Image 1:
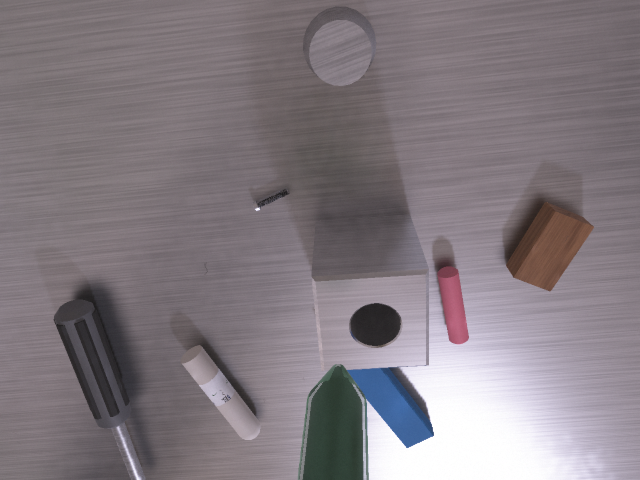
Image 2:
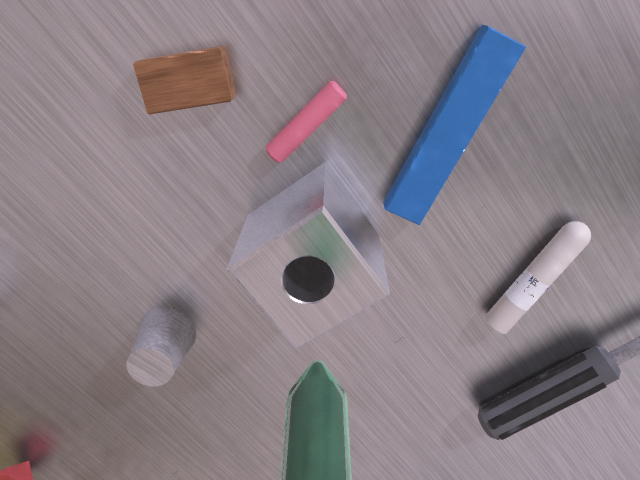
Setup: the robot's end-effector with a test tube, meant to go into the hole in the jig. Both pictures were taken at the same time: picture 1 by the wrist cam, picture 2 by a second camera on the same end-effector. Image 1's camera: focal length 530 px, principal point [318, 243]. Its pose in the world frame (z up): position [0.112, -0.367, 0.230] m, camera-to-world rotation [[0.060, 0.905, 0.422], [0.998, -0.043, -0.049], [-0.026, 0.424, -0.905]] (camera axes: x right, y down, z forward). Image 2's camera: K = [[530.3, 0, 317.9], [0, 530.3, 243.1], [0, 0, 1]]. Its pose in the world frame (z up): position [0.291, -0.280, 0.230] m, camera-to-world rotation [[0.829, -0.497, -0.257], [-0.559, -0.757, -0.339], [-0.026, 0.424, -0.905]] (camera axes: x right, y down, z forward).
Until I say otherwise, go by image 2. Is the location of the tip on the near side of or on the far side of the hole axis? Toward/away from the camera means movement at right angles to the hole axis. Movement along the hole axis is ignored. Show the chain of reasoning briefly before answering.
Image 2: tip at [317, 365], hole at [308, 280]
Image 1: tip at [338, 369], hole at [375, 326]
Let g be the gap along the axis, d the offset away from image 2's camera, and s the offset to the right in image 2
s ≈ 5.2 mm
In image 2 it looks 27.8 mm out along the axis: 0.49 g + 0.87 d - 0.02 s = 27.8
In image 1 it looks 12.8 mm out along the axis: 0.56 g - 0.56 d + 0.61 s = 12.8
Solving: g = 31.5 mm, d = 14.3 mm
Answer: Far side

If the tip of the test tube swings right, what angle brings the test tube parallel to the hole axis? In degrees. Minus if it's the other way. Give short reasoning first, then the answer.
Tip at [317, 365]
30 mm back along its center line: [316, 434]
If it were straight, that would be at [314, 432]
The difference has a component of 2.1 px right
At about 3.54 px/mm, that's 2.1 / 3.54 = 0.6 mm
Its rear end leans asin(0.6 / 30) = 1° that way, so its tip points left
Answer: 1

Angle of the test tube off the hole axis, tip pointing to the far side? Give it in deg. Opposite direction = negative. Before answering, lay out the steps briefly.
If it were straight, the test tube would be seen about 38° from end-on
It's seen about 40° from end-on
Its rear end leans 40 - 38 = 2° to the far side, so its tip points to the near side
Answer: -2

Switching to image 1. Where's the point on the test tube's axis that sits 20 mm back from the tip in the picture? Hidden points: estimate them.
[336, 411]

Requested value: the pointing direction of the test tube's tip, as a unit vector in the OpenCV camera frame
[0.06, -0.42, 0.90]

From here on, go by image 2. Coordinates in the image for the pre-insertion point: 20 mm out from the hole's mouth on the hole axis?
[305, 308]

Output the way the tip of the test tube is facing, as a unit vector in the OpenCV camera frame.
[0.01, -0.45, 0.89]

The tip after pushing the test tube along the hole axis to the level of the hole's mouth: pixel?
[319, 313]

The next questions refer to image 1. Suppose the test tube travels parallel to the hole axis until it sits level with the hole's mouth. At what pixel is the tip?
[337, 317]

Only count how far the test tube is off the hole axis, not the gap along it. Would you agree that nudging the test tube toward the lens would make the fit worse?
Yes

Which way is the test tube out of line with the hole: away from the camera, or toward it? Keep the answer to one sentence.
It is out of line toward the camera.
